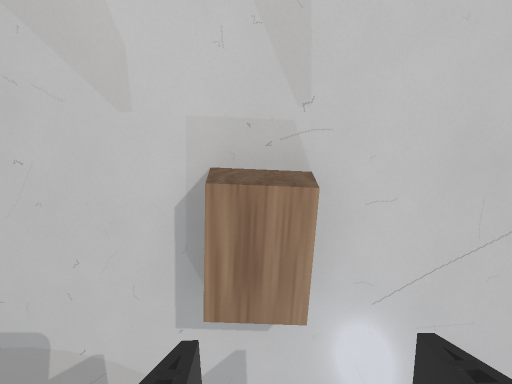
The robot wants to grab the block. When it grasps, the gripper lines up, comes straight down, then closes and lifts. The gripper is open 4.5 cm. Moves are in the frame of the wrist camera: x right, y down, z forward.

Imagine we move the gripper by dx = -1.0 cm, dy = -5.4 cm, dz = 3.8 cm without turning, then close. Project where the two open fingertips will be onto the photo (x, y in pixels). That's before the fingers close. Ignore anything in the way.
(183, 138) and (336, 134)

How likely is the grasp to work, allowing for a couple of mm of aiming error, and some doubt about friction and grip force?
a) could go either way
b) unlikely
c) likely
b
